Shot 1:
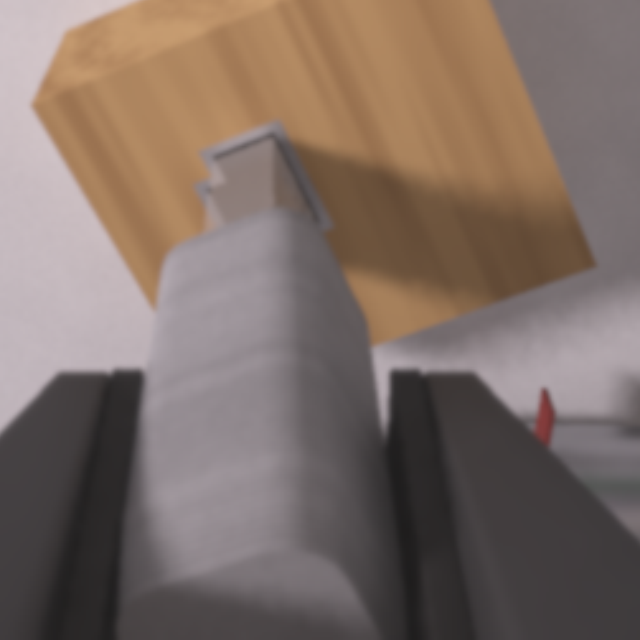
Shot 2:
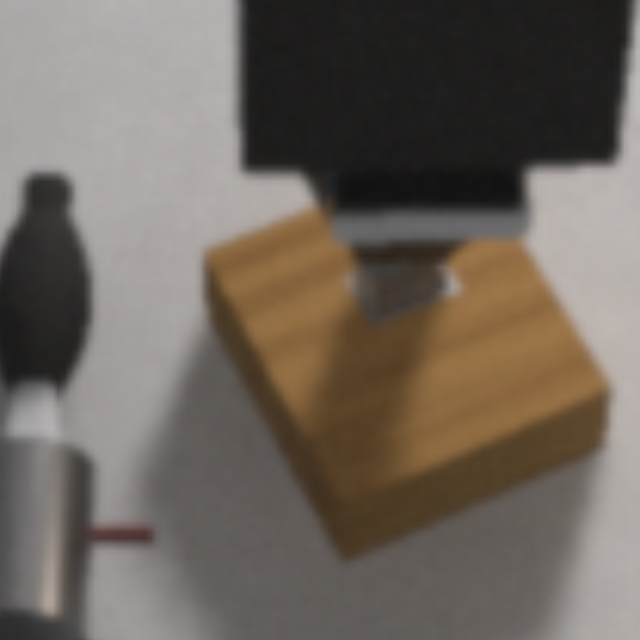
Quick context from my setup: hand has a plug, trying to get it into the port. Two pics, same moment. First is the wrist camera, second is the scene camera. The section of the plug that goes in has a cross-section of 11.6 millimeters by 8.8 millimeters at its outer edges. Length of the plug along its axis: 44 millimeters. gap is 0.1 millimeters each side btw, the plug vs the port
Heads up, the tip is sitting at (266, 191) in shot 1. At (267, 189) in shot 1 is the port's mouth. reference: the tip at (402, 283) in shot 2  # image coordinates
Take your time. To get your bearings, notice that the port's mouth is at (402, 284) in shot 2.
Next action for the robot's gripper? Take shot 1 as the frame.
It's lined up and straight, so guide it straight in.
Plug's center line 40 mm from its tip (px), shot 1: (266, 592)
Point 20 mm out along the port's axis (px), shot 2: (405, 205)
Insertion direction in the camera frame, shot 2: [-0.05, 0.61, 0.79]
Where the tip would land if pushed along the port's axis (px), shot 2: (402, 283)
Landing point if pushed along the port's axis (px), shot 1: (266, 190)

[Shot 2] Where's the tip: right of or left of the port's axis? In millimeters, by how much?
Left, 0.1 mm

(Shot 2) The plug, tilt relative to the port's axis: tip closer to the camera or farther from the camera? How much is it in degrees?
0°
